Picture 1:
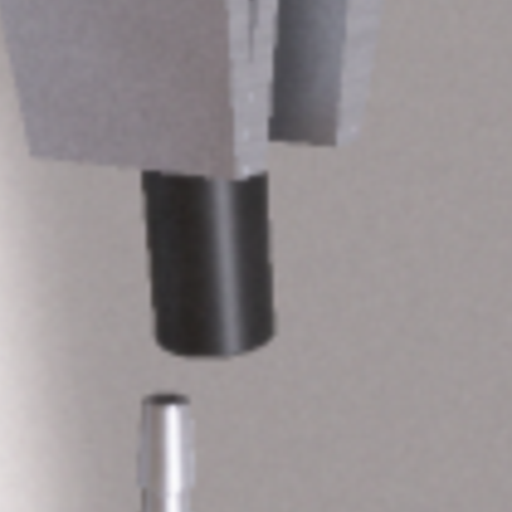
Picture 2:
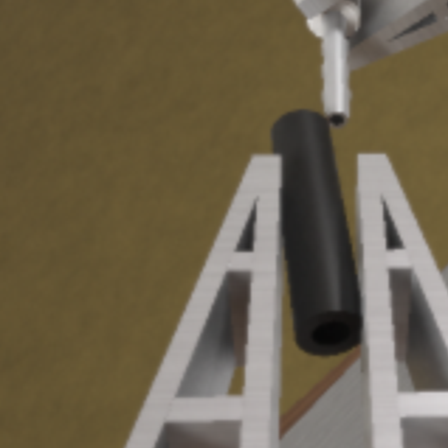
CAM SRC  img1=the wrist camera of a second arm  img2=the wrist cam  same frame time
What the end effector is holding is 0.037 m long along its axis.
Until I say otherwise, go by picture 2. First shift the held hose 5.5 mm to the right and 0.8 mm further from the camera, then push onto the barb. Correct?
No. Tilt the held hose's rear end 6 degrees to the left, pivoting on its leading end. Then make that move, and guide it straight on.

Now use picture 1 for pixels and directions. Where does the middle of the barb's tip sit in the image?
(165, 399)

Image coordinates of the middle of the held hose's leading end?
(215, 338)

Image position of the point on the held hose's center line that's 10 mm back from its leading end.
(206, 205)

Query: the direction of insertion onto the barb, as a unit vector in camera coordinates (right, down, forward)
[0.00, 0.94, 0.33]

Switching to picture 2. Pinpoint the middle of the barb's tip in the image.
(337, 119)

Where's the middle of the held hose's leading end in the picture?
(300, 130)

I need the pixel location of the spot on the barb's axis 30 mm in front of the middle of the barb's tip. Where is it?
(341, 272)

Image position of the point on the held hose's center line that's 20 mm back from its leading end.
(315, 231)

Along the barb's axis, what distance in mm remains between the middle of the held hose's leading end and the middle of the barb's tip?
3.3 mm

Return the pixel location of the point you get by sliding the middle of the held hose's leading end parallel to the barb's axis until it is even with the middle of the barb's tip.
(300, 116)

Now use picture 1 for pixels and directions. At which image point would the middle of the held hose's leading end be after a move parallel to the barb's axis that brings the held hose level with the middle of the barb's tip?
(214, 382)
